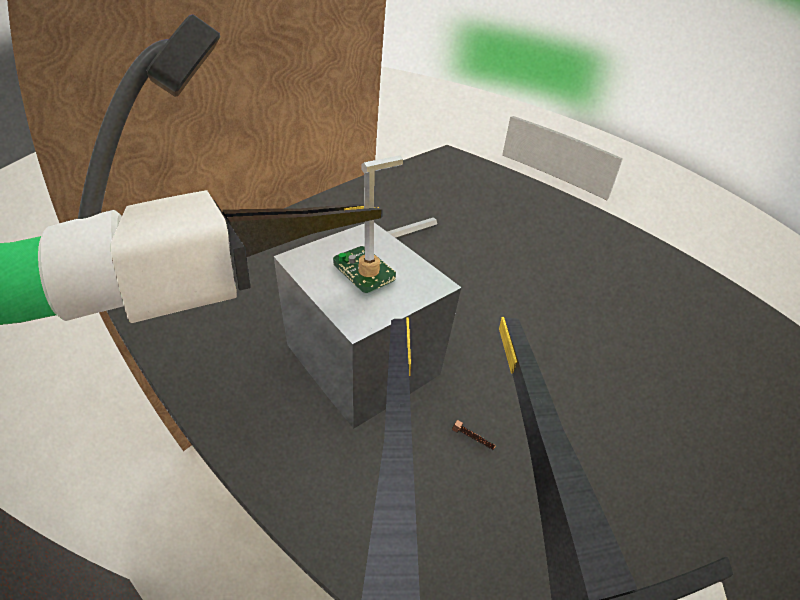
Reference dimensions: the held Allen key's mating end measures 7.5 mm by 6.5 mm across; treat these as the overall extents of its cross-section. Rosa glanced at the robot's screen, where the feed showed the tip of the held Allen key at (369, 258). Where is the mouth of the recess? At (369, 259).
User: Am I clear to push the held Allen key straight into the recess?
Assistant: No. Tilt the held Allen key's upper end 2 deg to the right and 3 deg toward the viewer, pivoting on its tip. Roll it 3 deg anticlockwise, as seen from its upper end. Then push it straight in.
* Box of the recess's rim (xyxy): [364, 256, 374, 263]
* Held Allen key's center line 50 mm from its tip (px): (369, 195)
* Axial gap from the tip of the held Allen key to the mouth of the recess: 1.4 mm
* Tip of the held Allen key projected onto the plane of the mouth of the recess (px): (369, 259)
